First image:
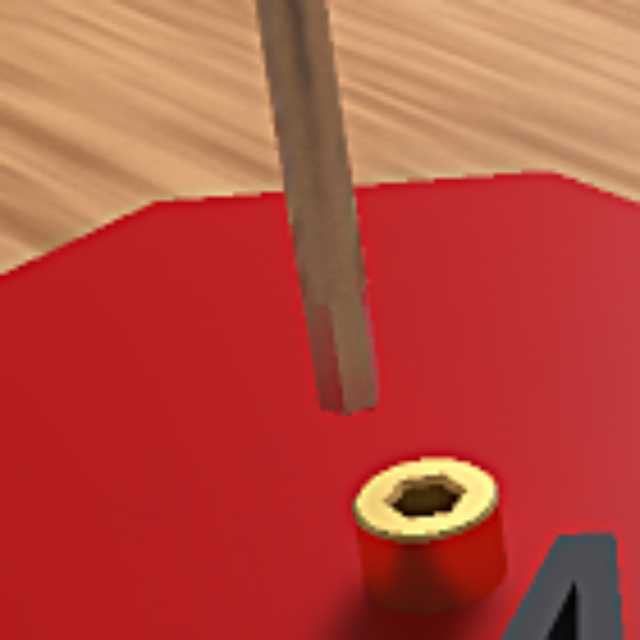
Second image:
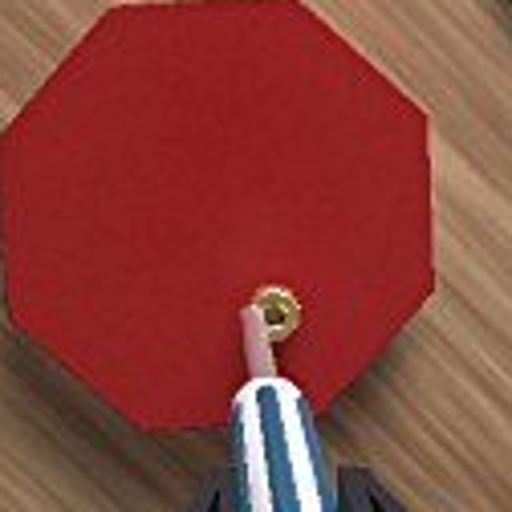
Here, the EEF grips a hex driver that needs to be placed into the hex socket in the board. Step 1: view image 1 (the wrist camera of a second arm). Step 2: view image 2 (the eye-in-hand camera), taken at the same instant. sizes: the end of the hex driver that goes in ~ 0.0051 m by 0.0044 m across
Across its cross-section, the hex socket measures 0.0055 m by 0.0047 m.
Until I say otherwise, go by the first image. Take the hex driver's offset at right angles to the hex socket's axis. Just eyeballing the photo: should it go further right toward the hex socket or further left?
It should go further right.
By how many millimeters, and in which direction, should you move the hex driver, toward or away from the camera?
3 mm toward the camera
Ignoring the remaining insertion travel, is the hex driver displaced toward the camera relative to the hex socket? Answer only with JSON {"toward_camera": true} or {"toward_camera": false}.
{"toward_camera": false}
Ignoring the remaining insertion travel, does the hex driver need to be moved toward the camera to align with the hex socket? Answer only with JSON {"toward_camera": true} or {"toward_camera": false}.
{"toward_camera": true}
